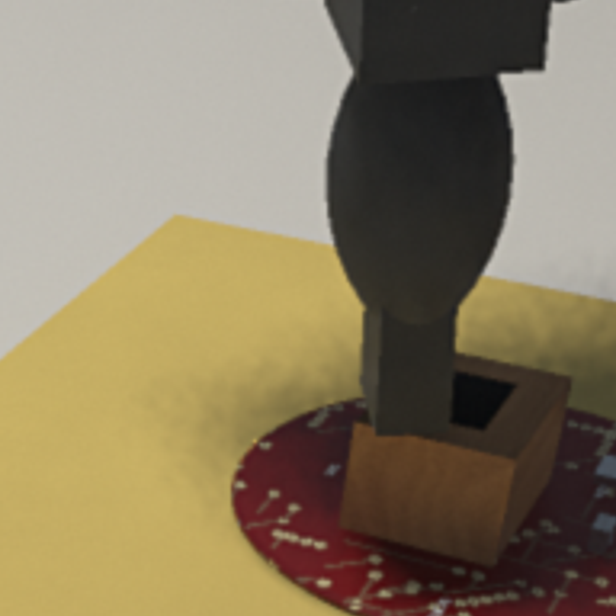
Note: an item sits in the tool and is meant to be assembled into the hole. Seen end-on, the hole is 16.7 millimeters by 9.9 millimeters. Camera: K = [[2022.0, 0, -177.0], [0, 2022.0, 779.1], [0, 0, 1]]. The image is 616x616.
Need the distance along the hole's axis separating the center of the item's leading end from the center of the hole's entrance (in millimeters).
2
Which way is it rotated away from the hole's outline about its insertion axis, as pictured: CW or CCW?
CCW
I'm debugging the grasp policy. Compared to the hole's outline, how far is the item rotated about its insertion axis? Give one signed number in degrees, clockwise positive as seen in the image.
-26.0°
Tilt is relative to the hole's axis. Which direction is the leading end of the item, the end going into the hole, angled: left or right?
right
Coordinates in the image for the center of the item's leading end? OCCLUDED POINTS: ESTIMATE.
(402, 410)
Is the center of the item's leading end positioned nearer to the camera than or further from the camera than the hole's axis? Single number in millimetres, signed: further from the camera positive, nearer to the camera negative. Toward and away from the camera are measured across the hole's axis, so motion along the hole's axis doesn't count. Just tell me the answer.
-10
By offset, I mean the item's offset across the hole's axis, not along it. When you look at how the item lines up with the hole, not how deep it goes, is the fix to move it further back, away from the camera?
Yes
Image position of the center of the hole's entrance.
(466, 399)
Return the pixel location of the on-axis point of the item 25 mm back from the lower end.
(414, 231)
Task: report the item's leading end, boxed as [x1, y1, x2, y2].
[361, 385, 446, 437]
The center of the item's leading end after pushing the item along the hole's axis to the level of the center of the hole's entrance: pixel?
(400, 424)
